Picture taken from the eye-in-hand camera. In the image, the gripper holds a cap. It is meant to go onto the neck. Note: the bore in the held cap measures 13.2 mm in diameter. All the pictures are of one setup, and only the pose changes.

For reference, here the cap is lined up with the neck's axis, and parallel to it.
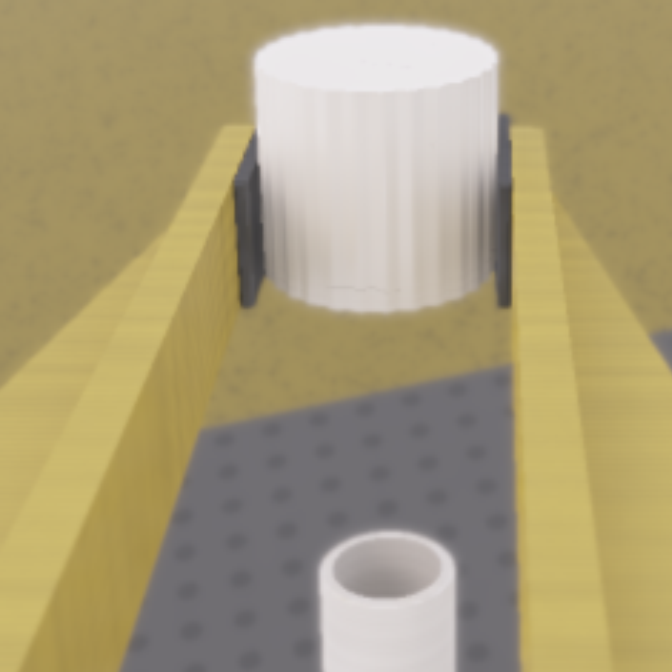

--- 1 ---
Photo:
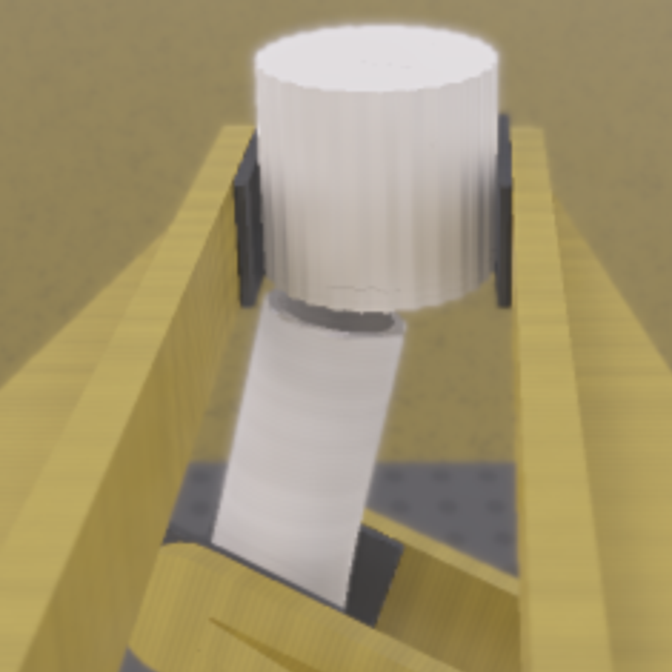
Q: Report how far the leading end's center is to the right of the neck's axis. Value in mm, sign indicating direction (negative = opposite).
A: 2.8
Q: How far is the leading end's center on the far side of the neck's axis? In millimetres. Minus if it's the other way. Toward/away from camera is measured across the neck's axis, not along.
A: 1.0
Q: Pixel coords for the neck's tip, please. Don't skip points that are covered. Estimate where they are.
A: (336, 310)
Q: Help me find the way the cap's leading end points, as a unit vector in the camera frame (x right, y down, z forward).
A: [-0.01, 0.93, 0.37]

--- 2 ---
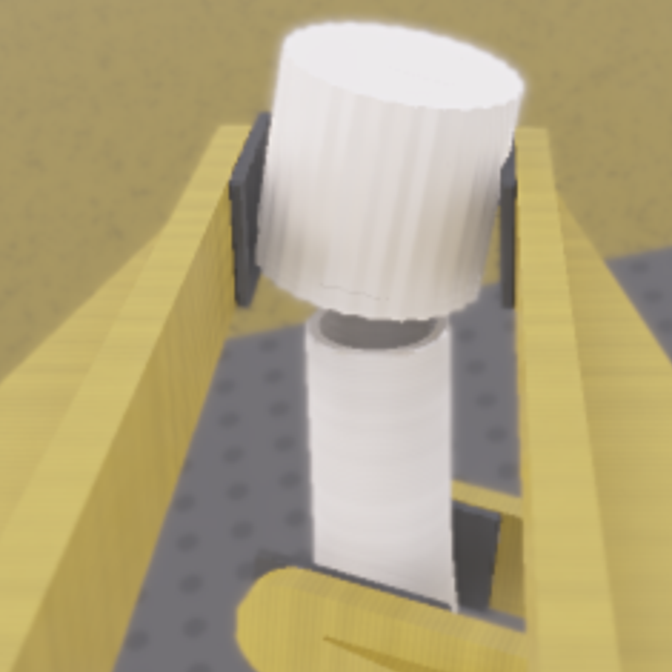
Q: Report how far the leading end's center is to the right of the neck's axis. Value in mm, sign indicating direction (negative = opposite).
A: -0.7
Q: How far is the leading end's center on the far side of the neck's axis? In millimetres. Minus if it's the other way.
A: 1.5
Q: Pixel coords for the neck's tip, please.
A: (377, 322)
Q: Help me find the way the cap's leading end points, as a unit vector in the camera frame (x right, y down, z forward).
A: [-0.19, 0.90, 0.38]

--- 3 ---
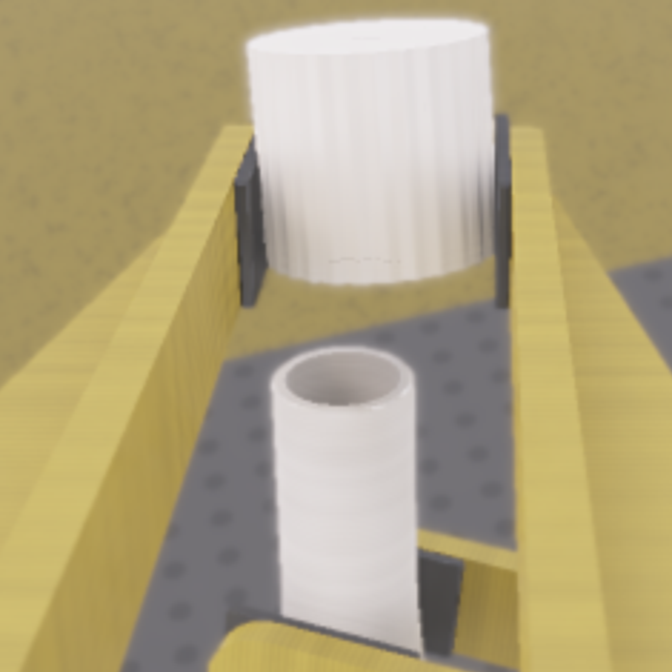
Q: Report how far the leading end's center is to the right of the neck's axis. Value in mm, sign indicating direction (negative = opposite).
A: 3.6
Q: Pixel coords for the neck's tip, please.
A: (343, 377)
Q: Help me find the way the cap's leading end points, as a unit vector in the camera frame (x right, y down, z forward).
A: [0.05, 0.97, 0.24]

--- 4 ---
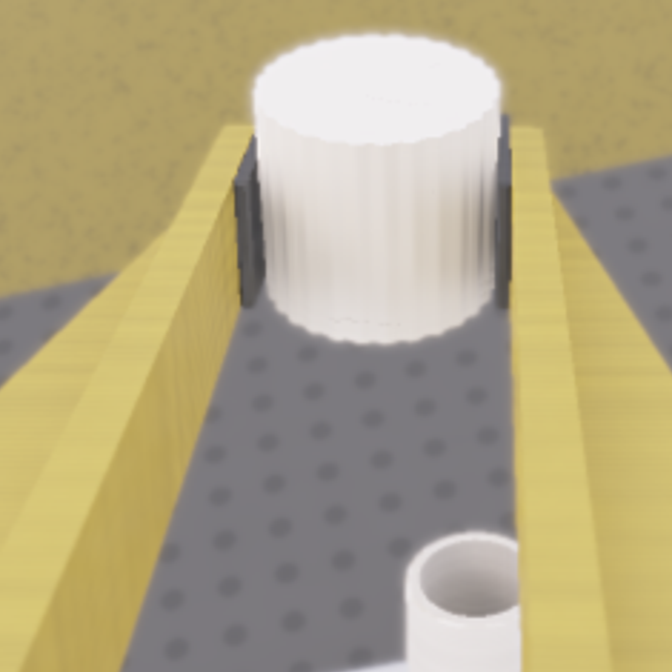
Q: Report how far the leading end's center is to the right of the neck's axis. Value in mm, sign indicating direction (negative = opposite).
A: -7.7
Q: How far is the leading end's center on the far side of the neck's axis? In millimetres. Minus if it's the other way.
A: 9.5
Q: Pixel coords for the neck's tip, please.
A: (475, 577)
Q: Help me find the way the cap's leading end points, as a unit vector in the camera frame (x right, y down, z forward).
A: [-0.02, 0.86, 0.52]

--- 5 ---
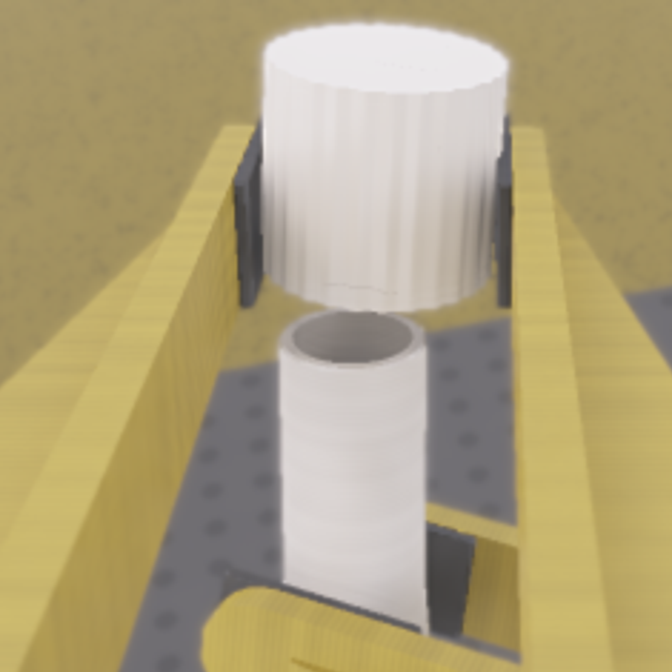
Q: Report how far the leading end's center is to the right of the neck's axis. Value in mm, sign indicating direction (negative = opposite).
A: 2.0
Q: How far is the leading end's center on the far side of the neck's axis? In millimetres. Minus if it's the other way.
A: 3.8
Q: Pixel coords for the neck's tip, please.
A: (352, 336)
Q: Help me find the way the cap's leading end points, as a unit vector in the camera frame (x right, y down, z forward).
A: [-0.07, 0.93, 0.37]

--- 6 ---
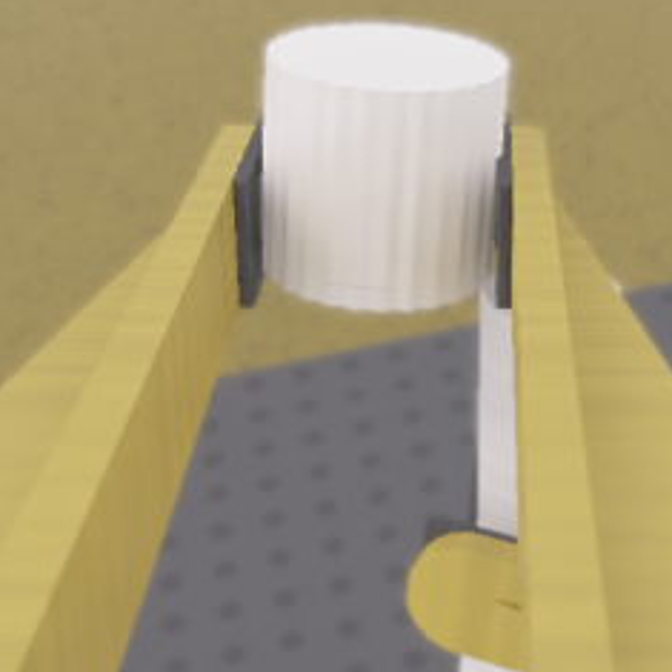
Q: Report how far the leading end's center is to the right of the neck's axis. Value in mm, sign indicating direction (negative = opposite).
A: -14.6
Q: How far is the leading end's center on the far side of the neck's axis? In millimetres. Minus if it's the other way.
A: -2.3
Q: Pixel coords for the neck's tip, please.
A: (550, 289)
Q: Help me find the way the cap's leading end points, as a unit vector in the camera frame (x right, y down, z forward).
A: [-0.08, 0.93, 0.36]

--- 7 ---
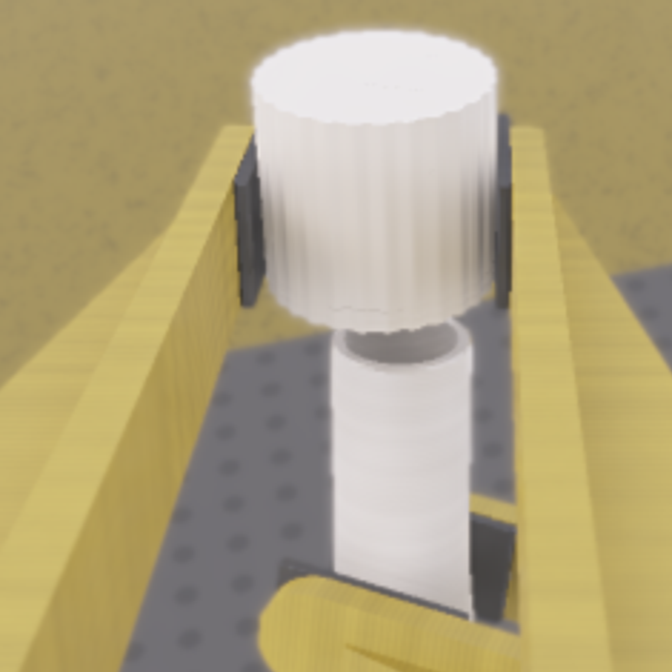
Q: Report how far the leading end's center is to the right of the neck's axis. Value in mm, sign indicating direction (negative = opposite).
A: -1.6
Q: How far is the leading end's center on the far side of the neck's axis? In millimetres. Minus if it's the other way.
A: -0.8
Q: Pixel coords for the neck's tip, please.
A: (401, 337)
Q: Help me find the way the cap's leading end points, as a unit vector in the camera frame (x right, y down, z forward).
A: [0.00, 0.89, 0.46]
